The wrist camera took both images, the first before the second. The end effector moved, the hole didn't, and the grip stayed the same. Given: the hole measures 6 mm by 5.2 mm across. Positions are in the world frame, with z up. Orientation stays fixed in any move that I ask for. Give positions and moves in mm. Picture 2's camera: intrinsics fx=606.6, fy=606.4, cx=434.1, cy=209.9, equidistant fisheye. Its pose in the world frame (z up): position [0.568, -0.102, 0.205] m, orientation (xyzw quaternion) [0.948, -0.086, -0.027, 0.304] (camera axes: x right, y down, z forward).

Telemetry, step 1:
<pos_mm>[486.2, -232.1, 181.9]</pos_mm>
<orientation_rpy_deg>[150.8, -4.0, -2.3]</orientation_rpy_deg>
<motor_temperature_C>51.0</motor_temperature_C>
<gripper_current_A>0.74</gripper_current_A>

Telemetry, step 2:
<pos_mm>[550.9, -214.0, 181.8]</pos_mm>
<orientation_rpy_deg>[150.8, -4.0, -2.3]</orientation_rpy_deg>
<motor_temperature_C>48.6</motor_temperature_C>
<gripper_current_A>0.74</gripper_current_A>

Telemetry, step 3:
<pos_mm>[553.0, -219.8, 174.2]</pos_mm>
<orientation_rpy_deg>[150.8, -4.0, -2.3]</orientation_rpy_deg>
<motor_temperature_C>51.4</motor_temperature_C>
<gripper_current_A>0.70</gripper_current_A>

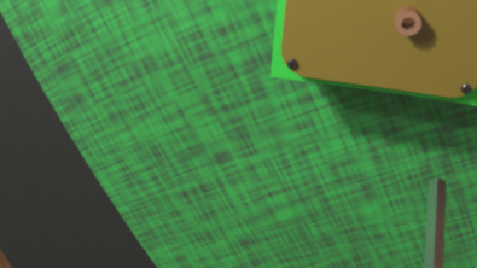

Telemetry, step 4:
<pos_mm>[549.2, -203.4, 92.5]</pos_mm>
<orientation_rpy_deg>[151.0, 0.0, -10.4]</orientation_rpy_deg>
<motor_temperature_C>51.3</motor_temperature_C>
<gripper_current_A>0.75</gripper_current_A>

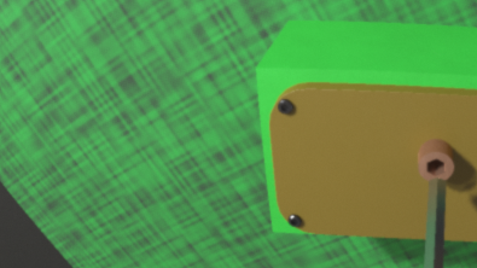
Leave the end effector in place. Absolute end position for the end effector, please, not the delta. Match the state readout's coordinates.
[549.2, -203.4, 92.5]
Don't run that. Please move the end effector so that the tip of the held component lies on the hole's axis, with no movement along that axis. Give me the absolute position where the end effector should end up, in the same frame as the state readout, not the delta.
[549.1, -201.1, 92.5]
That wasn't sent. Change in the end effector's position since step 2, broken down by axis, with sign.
[-1.7, 10.6, -89.3]
